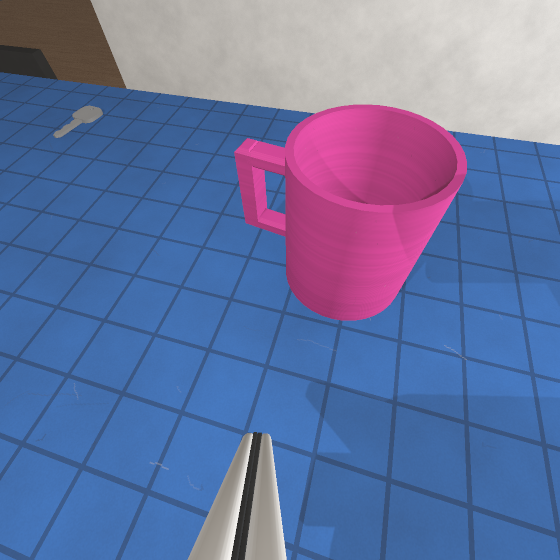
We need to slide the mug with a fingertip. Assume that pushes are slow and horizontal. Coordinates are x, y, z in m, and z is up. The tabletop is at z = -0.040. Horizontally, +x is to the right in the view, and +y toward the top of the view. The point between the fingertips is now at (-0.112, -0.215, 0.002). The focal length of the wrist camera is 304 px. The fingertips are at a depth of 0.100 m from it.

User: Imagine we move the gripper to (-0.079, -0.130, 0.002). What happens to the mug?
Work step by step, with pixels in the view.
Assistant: The push goes from (257, 439) to (332, 242).
In the view, it goes mostly up.
The center of mass is at (340, 226). Projected to the push's height, it's at (342, 218).
The push's line passes through the center of mass.
Pushing up, through the center of mass, slides it with almost no turn.
Answer: It slides along with almost no turn.

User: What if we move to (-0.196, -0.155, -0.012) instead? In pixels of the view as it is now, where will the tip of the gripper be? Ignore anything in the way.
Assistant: (91, 303)

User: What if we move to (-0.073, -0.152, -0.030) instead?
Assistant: (340, 312)

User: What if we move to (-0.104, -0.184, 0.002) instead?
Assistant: (282, 348)
